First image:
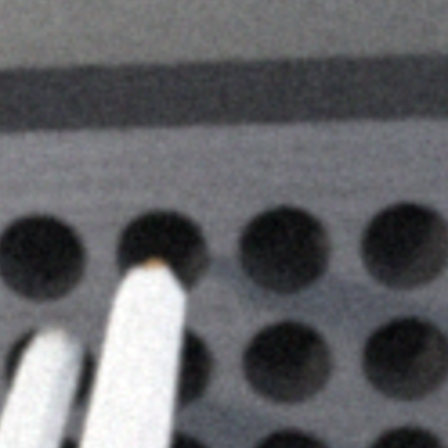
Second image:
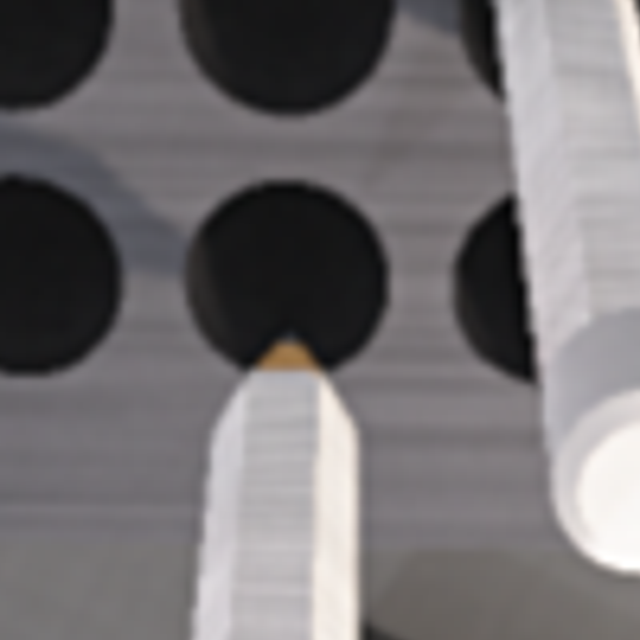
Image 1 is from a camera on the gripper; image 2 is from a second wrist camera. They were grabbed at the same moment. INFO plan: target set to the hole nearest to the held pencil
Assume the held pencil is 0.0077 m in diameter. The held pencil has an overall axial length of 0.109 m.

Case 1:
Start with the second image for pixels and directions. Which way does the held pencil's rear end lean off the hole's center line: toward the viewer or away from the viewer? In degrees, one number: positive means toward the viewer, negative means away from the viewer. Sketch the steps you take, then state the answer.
If it were straight, the held pencil would be seen about 21° from end-on
It's seen about 21° from end-on
Its rear end leans 21 - 21 = 0°
Answer: 0

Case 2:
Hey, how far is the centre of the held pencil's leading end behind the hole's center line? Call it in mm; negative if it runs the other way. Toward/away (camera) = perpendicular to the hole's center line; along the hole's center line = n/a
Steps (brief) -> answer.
The second image: leading end at (289, 342), hole at (287, 282)
The first image: leading end at (156, 261), hole at (162, 254)
Let g be the gap along the axis, d the offset away from the second image's camera, and s the offset to the right in the second image
s ≈ 0.3 mm
In the second image it looks 3.3 mm out along the axis: 0.34 g + 0.94 d = 3.3
In the first image it looks 1.1 mm out along the axis: 0.31 g - 0.94 d + 0.15 s = 1.1
Solving: g = 6.7 mm, d = 1.1 mm
Answer: +1.1
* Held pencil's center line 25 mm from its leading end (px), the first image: (144, 333)
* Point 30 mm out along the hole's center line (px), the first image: (147, 337)
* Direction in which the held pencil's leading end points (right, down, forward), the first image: [0.00, -0.33, 0.95]
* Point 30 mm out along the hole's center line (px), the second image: (276, 489)
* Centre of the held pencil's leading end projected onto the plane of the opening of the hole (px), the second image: (291, 301)
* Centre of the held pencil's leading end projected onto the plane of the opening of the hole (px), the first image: (159, 246)

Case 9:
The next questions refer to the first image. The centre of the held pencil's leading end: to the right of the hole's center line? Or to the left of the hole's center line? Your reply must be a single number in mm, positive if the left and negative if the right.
+0.5
